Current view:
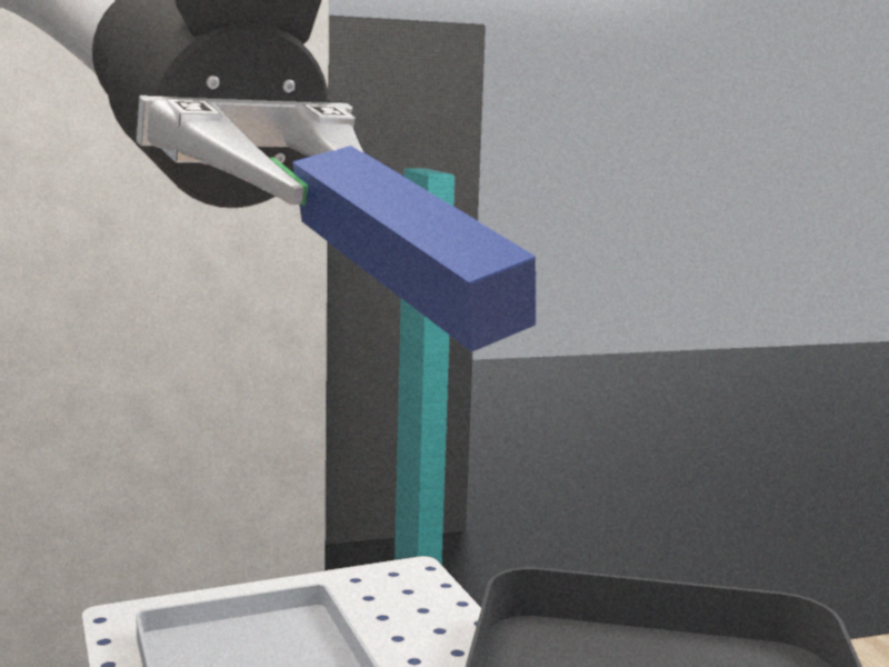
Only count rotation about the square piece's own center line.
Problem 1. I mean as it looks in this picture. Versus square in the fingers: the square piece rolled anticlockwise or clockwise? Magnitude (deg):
16 degrees anticlockwise

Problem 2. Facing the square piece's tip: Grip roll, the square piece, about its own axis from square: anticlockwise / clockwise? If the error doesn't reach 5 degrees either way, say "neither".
Anticlockwise

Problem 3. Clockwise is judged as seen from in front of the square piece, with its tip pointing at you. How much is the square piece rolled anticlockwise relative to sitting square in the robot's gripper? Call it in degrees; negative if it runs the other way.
16
